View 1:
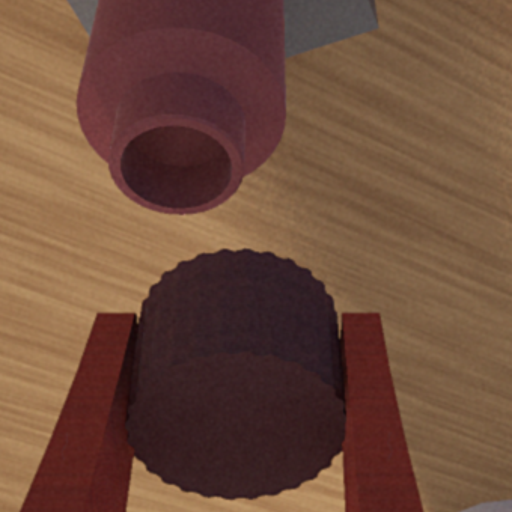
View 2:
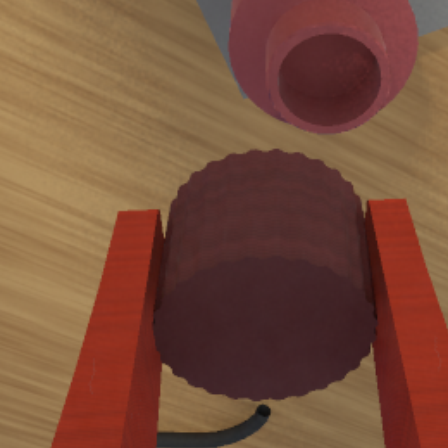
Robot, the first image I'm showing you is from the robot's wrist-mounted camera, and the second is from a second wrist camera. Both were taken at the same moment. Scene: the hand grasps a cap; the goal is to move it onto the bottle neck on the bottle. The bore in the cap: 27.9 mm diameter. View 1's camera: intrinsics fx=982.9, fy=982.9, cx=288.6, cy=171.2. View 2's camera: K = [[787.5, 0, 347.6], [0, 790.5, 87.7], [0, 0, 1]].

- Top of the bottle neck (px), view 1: (176, 168)
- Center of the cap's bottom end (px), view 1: (238, 324)
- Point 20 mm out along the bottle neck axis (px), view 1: (168, 243)
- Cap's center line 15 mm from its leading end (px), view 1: (237, 395)
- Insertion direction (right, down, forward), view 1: [-0.02, -0.67, 0.74]
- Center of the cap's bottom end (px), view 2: (267, 224)
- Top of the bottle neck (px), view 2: (329, 81)
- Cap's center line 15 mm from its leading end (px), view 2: (266, 296)
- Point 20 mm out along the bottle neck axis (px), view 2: (337, 130)
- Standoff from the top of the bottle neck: 42 mm
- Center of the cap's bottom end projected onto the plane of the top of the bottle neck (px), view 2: (266, 99)
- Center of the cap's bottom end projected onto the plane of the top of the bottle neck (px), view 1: (243, 152)

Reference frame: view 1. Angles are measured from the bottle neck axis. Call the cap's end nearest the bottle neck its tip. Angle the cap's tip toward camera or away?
toward

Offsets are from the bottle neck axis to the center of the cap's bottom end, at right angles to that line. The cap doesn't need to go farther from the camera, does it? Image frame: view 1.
Yes, it does.

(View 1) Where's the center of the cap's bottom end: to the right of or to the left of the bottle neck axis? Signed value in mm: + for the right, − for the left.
13

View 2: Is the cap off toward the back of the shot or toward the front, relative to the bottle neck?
Toward the back

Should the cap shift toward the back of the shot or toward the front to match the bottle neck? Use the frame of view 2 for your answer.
Toward the front
